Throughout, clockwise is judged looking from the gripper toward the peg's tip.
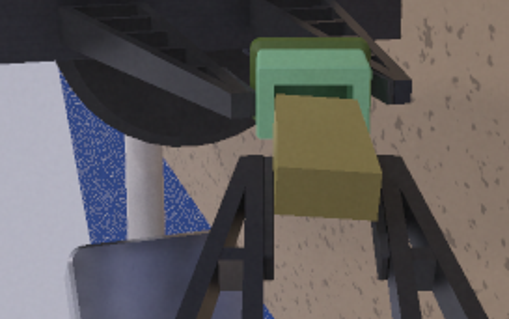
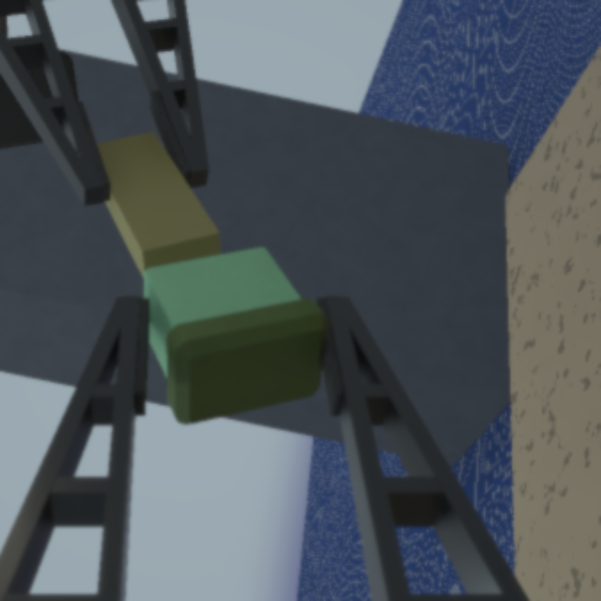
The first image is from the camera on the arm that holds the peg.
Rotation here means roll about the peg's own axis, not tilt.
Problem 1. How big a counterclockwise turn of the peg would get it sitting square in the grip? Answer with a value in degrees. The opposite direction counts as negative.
4
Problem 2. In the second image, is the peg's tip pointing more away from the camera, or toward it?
toward
